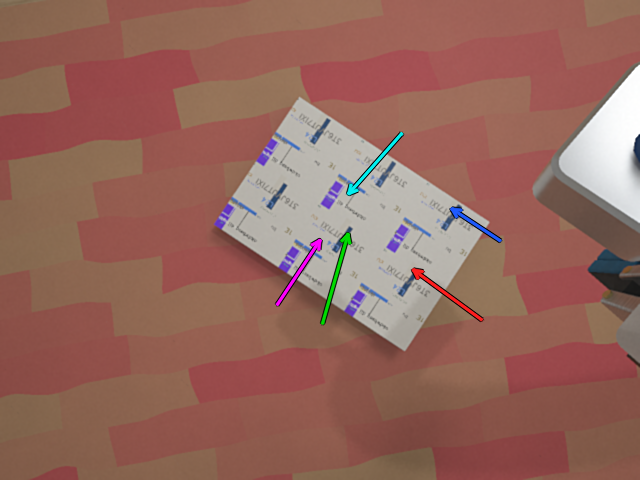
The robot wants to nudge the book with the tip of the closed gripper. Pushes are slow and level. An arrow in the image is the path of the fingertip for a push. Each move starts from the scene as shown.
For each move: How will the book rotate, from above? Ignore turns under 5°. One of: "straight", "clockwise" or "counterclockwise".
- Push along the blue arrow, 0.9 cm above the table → counterclockwise
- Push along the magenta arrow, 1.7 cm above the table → clockwise
